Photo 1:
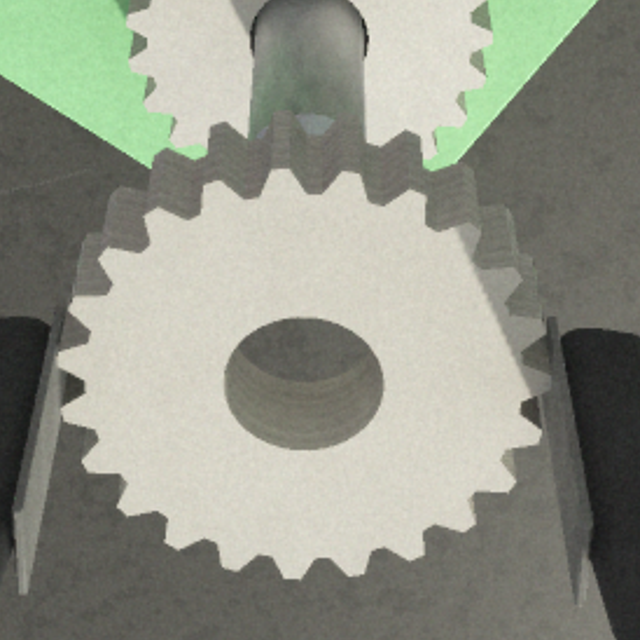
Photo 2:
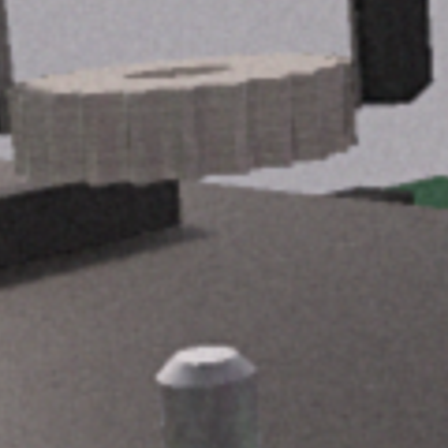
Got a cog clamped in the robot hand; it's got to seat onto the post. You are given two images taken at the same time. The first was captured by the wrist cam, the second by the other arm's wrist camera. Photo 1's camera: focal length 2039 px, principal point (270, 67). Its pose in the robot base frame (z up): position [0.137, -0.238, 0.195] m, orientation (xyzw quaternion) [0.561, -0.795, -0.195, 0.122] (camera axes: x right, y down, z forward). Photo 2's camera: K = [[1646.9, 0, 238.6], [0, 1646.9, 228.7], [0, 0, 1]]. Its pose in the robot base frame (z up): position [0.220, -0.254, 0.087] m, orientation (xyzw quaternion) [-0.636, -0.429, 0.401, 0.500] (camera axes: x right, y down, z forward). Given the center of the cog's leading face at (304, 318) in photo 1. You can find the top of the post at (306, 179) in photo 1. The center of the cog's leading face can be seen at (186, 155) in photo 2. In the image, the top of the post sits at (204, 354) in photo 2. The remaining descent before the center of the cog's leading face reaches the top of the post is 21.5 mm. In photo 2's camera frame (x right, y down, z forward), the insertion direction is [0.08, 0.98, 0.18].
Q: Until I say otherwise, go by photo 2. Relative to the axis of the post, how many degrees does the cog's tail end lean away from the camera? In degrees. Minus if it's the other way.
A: -0.2
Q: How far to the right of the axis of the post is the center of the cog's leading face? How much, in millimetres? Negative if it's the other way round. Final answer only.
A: -0.1
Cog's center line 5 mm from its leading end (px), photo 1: (304, 355)
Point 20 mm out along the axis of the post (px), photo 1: (304, 308)
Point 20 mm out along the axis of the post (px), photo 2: (188, 169)
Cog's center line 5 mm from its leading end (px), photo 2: (182, 107)
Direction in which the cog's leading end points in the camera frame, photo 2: [0.08, 0.98, 0.18]
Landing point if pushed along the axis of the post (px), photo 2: (203, 355)
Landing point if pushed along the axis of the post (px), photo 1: (307, 178)
